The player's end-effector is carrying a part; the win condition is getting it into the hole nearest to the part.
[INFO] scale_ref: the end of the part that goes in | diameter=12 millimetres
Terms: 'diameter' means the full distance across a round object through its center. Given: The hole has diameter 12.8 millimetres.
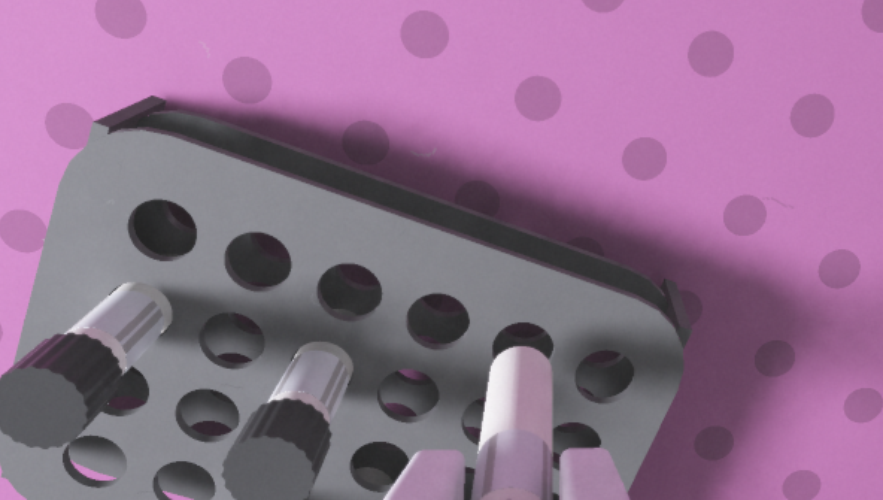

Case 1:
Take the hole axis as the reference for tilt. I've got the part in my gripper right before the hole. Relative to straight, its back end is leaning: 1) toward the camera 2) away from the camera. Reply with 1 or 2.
1
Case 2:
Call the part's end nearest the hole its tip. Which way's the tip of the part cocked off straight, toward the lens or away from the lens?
Away
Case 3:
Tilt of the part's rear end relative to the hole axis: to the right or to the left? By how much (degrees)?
0°
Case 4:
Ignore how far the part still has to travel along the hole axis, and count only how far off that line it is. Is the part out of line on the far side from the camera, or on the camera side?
On the camera side, 0.9 mm.
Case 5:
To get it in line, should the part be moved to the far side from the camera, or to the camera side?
To the far side from the camera, 0.9 mm.
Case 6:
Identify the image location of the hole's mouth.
(523, 350)
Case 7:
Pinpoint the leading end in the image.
(521, 371)
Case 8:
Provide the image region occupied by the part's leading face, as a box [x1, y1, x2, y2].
[493, 346, 549, 396]
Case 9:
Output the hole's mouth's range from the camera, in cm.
16.9 cm
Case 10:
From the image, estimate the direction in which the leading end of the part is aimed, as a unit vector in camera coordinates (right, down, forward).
[-0.06, -0.24, 0.97]
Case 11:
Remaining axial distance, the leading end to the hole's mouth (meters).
0.0096 m
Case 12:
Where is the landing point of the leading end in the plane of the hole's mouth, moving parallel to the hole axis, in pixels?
(523, 346)
